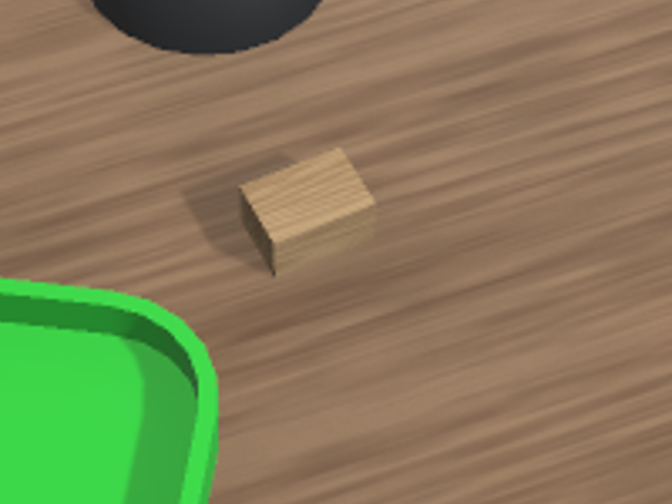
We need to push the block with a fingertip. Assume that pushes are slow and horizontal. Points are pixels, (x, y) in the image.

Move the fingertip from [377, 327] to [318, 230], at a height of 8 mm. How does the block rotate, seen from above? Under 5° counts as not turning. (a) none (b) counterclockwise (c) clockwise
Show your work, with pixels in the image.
In the image, it goes mostly up.
The center of mass is at [307, 212].
The push's line passes through the center of mass.
Pushing up, through the center of mass, slides it with almost no turn.
Answer: a
